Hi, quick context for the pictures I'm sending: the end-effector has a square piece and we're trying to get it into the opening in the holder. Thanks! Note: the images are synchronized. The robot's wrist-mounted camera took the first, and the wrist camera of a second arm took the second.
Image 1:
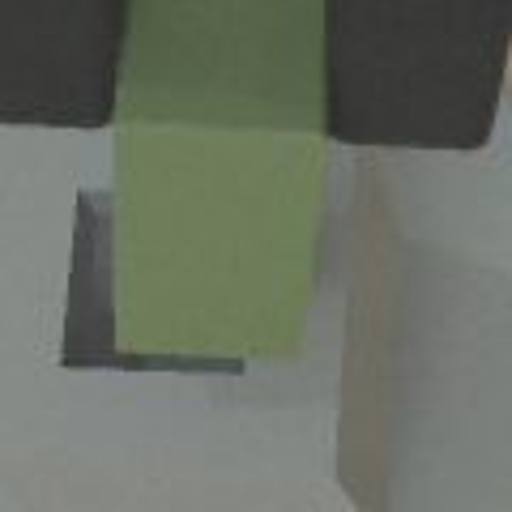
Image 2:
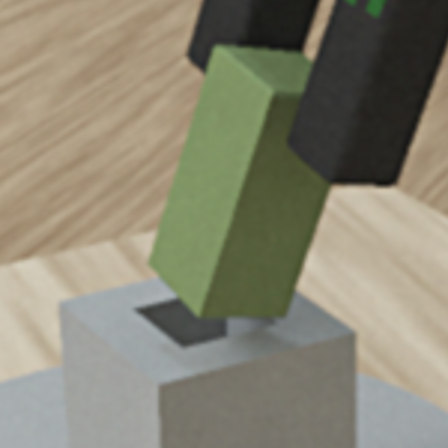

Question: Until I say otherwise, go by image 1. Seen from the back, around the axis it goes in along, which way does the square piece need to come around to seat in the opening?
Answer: Clockwise
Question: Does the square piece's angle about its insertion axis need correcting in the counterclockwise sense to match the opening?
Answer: No.
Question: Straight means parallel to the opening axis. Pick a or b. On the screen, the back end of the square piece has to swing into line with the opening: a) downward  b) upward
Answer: a
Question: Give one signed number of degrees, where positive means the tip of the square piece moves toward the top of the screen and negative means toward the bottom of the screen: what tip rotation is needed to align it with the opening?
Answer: 14.9
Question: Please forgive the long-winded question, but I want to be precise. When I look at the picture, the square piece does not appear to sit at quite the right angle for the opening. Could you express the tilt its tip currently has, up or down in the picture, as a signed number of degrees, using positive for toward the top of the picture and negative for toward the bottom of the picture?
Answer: -14.9°
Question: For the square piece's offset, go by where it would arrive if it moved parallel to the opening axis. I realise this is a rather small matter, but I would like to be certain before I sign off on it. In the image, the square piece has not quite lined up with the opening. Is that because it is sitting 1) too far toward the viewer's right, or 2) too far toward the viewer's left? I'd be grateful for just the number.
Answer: 1
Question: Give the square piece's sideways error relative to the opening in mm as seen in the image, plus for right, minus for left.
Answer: +4.6 mm
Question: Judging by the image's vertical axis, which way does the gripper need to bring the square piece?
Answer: Up
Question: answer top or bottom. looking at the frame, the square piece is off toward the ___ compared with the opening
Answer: bottom
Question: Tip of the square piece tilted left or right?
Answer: Left
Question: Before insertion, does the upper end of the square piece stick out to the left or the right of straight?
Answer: right
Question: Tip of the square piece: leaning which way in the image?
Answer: Left
